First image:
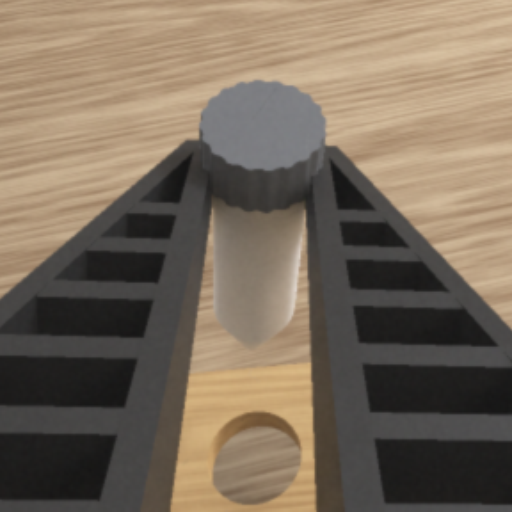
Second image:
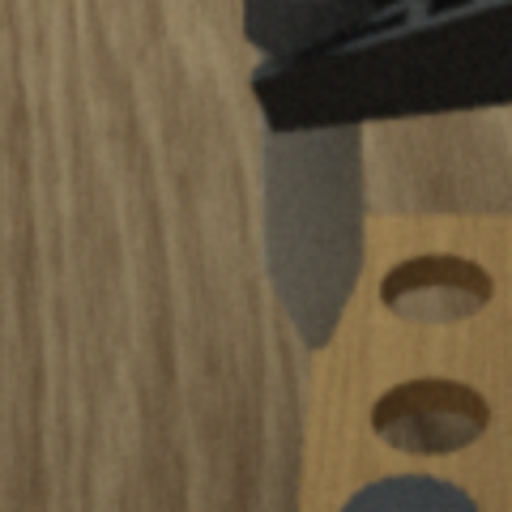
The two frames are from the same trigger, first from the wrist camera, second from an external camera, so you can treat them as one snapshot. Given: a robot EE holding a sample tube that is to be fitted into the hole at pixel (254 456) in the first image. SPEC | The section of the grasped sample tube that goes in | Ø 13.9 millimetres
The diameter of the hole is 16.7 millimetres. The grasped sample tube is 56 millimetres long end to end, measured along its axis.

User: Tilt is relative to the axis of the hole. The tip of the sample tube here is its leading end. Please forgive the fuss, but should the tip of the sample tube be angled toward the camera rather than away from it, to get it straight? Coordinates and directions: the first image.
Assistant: Yes

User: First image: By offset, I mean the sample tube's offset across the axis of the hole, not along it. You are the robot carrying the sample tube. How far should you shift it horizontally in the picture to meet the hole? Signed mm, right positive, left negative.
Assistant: -3.9 mm

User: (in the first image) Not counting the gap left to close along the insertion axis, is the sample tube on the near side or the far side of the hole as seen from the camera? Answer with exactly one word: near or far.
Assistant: far

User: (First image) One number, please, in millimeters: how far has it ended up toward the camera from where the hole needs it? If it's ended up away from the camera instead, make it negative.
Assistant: -15.0 mm

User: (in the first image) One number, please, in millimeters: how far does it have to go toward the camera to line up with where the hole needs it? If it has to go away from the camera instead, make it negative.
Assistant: +15.0 mm

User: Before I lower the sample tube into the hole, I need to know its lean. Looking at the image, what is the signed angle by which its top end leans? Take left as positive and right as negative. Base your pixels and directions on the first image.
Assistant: -7°

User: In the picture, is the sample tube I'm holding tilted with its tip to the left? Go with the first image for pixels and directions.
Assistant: Yes

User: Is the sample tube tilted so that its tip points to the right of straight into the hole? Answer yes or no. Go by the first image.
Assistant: no
